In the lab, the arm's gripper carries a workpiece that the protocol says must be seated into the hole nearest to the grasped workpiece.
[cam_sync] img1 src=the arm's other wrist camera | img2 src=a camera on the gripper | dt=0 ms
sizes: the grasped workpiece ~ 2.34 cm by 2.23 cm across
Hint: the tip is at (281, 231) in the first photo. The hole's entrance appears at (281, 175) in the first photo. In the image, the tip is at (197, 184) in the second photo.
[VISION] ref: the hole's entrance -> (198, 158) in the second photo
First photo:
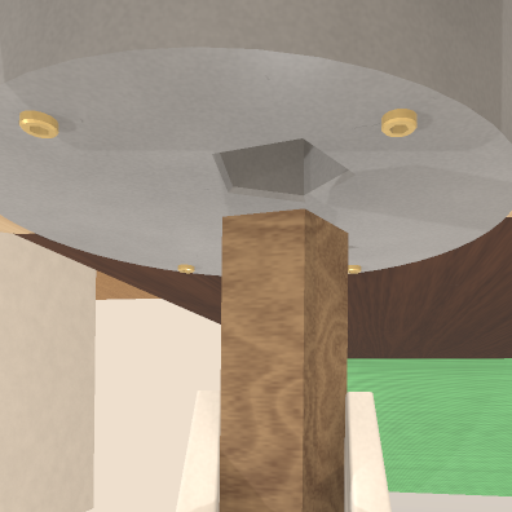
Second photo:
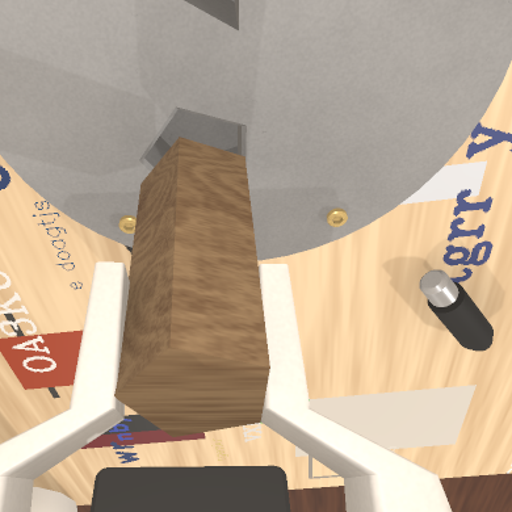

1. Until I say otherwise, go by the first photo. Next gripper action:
Roll the workpiece 3.3° anticlockwise, as seen from its rear end. Then slide it straight in.
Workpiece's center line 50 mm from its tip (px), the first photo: (279, 504)
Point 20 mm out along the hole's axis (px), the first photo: (280, 283)
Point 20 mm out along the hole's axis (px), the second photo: (198, 211)
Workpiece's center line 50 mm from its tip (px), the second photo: (197, 375)
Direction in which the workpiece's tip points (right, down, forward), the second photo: [-0.02, -0.68, 0.73]
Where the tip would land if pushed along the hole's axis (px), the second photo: (197, 158)
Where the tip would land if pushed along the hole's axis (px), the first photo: (282, 175)
